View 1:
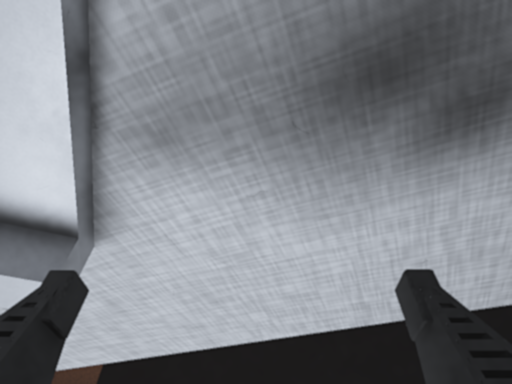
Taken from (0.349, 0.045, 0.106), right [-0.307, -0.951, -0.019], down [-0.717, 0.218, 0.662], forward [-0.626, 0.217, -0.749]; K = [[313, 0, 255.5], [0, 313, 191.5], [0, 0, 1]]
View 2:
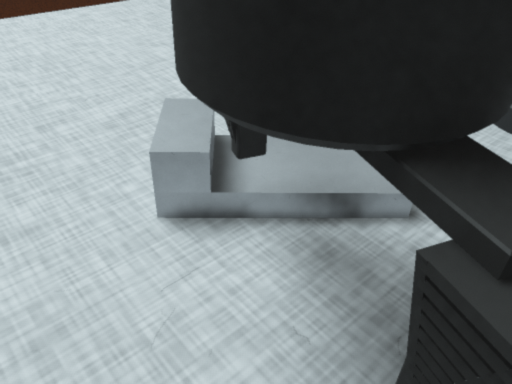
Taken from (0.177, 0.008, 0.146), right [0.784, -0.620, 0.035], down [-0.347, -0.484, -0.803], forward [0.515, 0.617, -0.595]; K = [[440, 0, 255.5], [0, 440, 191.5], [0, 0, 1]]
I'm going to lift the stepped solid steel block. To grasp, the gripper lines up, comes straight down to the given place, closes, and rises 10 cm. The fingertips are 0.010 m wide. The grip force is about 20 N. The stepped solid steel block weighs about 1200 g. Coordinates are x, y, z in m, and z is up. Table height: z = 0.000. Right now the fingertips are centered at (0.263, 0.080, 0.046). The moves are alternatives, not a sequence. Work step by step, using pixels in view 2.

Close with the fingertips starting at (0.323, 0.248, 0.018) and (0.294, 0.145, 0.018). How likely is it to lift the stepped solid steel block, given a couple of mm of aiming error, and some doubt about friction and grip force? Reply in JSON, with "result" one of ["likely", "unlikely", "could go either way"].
Open fingertips: (198, 96) and (258, 182)
Their height above the table: 0.018 m
Way in: clear.
The fingers overlap it by 0.021 m from their tips.
They meet a corner or a slope.
That's too steep for friction to hold.
Answer: {"result": "unlikely"}

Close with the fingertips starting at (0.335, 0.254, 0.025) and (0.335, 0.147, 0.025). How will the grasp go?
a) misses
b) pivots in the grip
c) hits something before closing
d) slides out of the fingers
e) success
Open fingertips: (207, 80) and (316, 145)
Their height above the table: 0.025 m
Way in: clear.
Between the pads: nothing. They close 0.009 m short of it.
Answer: a
